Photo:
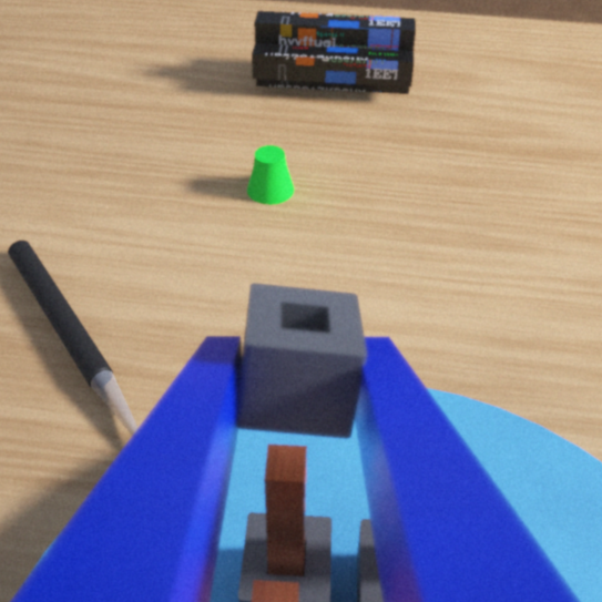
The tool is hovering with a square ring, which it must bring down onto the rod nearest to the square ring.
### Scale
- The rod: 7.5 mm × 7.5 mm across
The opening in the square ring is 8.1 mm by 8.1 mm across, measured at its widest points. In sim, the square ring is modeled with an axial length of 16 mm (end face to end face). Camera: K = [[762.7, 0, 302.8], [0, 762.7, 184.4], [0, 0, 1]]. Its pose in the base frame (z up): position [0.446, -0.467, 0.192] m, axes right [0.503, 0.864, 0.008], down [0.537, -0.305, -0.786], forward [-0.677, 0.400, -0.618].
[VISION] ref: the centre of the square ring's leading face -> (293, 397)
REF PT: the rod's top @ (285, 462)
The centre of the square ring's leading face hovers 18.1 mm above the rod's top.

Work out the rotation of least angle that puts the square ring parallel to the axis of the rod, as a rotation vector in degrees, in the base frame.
[14, 10, 0]
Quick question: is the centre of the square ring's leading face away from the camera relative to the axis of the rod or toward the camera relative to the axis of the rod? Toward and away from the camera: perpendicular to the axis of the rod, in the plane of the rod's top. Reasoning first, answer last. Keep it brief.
Lower end at (293, 397), rod at (285, 462)
Gap along the axis ≈ 18.1 mm
Pushed straight on, it lands at (293, 456)
Its miss has a component of 5.9 px away from the camera
Scale that way ≈ 4.77 px/mm
Offset = 5.9 / 4.77 = 1.2 mm
Final answer: away
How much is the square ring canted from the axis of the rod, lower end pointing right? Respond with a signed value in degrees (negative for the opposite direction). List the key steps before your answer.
Lower end at (293, 397)
10 mm back along its center line: (300, 349)
If it were straight, that would be at (293, 360)
The difference has a component of 7.5 px right
At about 5.95 px/mm, that's 7.5 / 5.95 = 1.3 mm
Its back end leans asin(1.3 / 10) = 7° that way, so its lower end points left
Final answer: -7
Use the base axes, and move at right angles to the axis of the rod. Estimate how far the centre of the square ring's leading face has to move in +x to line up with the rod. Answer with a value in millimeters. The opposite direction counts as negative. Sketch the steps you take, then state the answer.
Move right ≈ -1.4 mm, along [0.49, 0.87, 0.00]
Move away from the camera ≈ -1.2 mm, along [-0.87, 0.49, 0.00]
x: -1.4 × 0.49 + -1.2 × -0.87 = 0.4 mm
Final answer: 0.4
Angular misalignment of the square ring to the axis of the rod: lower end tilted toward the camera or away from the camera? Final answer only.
toward
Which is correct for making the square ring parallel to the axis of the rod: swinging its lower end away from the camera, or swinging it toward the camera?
away
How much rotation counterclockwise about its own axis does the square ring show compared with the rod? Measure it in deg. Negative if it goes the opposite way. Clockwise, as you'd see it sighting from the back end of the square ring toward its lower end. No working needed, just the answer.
3
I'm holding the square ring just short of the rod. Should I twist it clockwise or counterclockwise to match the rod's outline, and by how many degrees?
Clockwise, 3 degrees.
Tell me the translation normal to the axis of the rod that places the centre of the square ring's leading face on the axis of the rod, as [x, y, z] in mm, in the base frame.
[0.4, -1.8, 0.0]
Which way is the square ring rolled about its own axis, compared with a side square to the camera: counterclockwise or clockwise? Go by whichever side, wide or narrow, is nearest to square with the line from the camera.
counterclockwise
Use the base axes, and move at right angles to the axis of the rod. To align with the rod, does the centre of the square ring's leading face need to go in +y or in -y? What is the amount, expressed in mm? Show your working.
Move right ≈ -1.4 mm, along [0.49, 0.87, 0.00]
Move away from the camera ≈ -1.2 mm, along [-0.87, 0.49, 0.00]
y: -1.4 × 0.87 + -1.2 × 0.49 = -1.8 mm
Final answer: 1.8 mm -y
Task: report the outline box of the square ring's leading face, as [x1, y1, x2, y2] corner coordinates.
[234, 359, 351, 440]
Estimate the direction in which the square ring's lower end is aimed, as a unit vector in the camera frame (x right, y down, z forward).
[-0.13, 0.92, 0.38]
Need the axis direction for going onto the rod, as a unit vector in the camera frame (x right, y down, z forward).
[-0.01, 0.79, 0.62]
